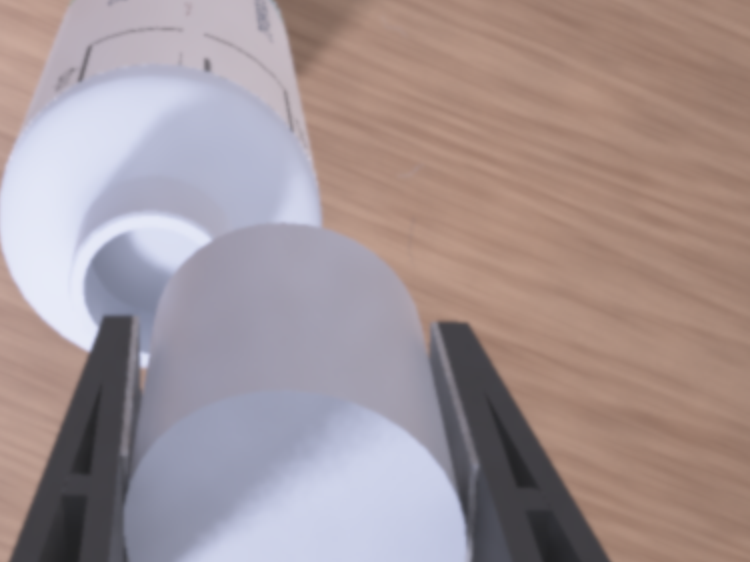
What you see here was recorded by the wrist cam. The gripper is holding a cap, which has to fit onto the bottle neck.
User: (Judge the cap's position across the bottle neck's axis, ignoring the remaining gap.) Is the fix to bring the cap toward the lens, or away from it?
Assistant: Away from the lens, 13.0 mm.

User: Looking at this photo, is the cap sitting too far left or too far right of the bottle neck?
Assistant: It's sitting too far right.

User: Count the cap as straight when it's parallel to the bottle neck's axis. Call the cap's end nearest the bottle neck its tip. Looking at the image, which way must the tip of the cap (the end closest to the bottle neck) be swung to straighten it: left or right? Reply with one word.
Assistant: left
